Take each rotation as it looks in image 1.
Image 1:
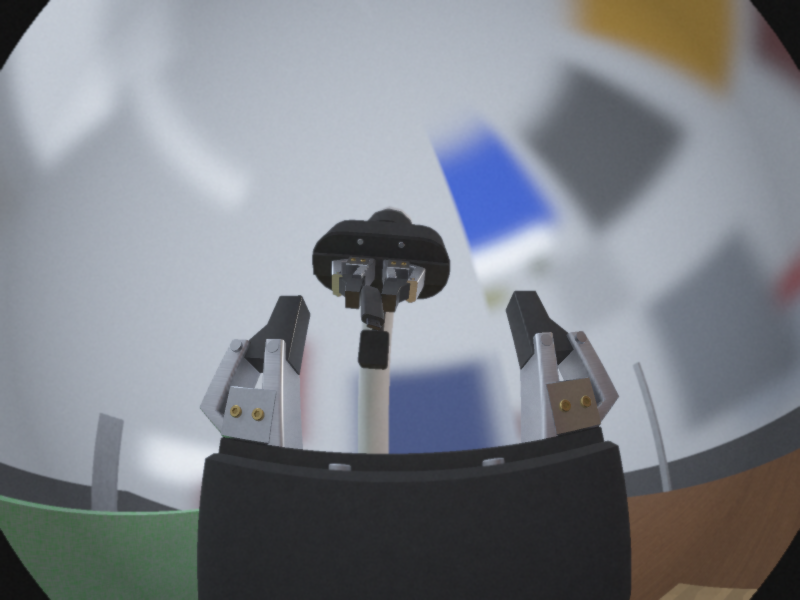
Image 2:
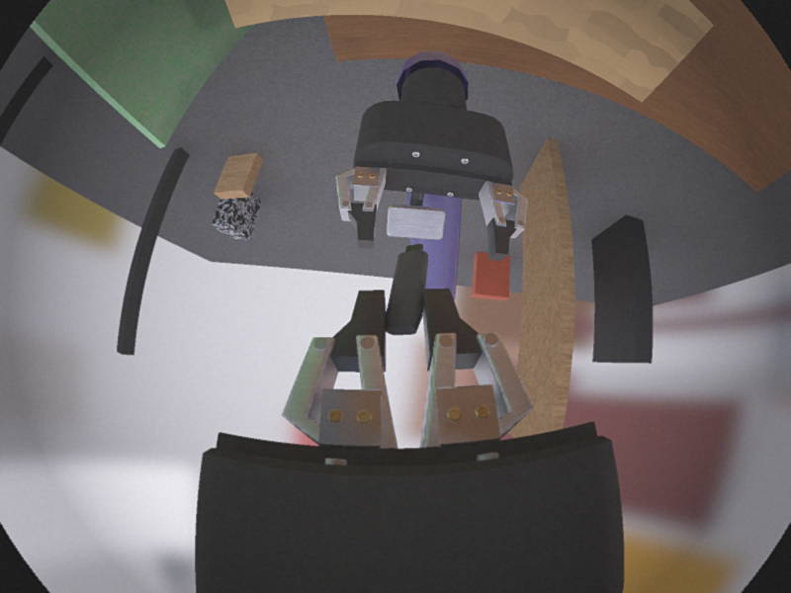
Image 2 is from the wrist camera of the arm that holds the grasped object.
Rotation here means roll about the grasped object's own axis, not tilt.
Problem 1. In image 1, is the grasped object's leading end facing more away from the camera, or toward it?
toward
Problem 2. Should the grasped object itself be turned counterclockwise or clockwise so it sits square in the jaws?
counterclockwise
